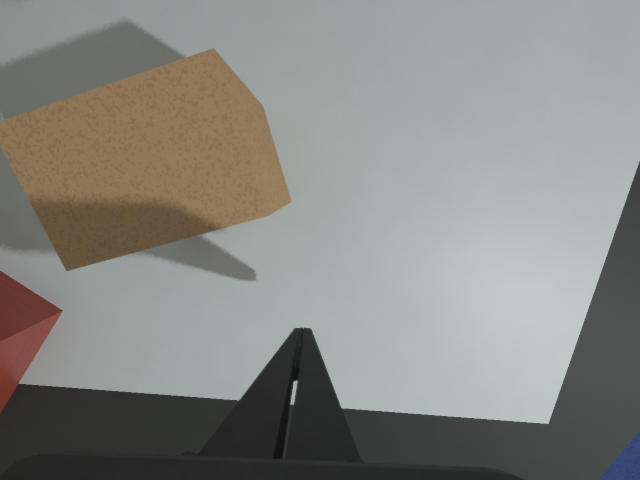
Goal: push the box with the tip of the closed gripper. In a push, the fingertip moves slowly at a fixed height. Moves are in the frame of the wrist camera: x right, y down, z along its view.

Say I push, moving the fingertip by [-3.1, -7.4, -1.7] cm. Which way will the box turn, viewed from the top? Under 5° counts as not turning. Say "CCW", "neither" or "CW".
CCW

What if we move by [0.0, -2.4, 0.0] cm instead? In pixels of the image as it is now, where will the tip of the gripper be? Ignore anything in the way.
[303, 285]

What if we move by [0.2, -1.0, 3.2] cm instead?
[310, 298]
